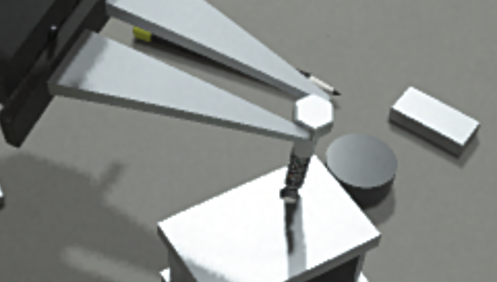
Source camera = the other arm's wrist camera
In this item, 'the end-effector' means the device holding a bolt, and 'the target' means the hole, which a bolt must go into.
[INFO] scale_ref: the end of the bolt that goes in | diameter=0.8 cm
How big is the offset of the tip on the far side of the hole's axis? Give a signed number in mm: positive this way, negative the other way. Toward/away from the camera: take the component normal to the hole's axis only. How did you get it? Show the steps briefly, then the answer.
Tip at (293, 182), hole at (288, 194)
Gap along the axis ≈ 3.9 mm
Pushed straight in, it lands at (292, 189)
Its miss has a component of 5.6 px further from the camera
Scale that way ≈ 2.01 px/mm
Offset = 5.6 / 2.01 = 2.8 mm
Answer: 2.8
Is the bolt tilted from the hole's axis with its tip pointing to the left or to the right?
Left
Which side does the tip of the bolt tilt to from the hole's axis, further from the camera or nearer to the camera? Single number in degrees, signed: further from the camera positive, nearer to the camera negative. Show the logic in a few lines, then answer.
Tip at (293, 182)
50 mm back along its center line: (313, 115)
If it were straight, that would be at (305, 86)
The difference has a component of 25.0 px nearer to the camera
At about 2.08 px/mm, that's 25.0 / 2.08 = 12.0 mm
Its upper end leans asin(12.0 / 50) = 14° that way, so its tip points further from the camera
Answer: 14
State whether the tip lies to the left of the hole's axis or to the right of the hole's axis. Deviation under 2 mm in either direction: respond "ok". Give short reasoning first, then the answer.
Tip at (293, 182), hole at (288, 194)
Gap along the axis ≈ 3.9 mm
Pushed straight in, it lands at (292, 189)
Its miss has a component of 3.3 px to the right
Scale that way ≈ 2.64 px/mm
Offset = 3.3 / 2.64 = 1.2 mm
Answer: ok
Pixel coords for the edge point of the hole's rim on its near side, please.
(287, 202)
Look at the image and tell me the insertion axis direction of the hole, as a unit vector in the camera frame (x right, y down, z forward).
[-0.06, 0.50, 0.86]
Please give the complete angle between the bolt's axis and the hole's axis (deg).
14
